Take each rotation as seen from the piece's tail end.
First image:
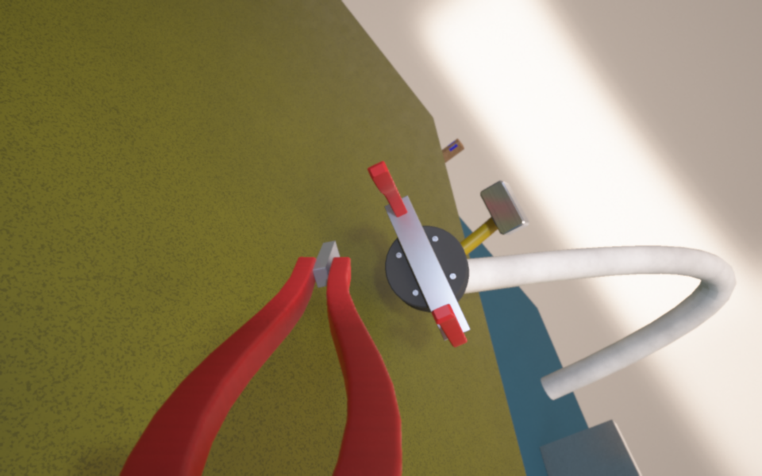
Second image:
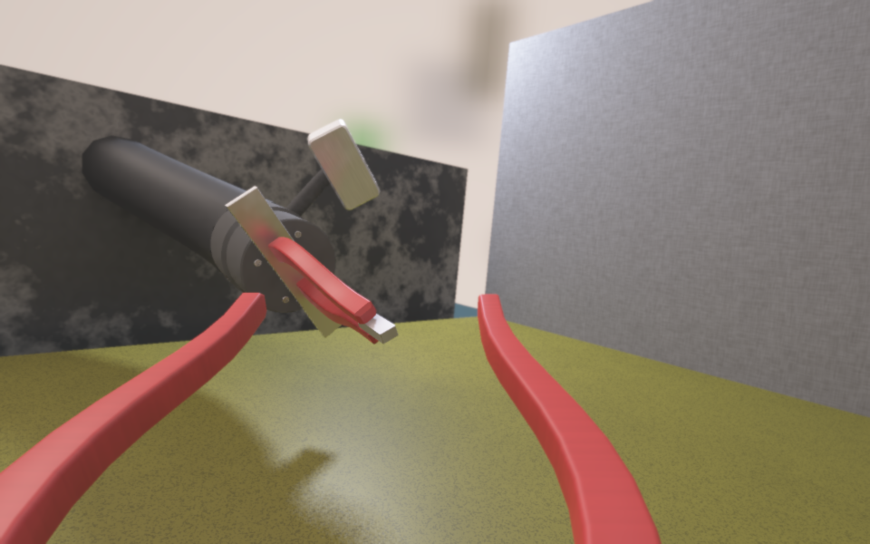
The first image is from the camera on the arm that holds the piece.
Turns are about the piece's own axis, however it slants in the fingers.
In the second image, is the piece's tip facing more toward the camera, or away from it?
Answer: Toward

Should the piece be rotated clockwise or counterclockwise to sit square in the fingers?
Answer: Clockwise
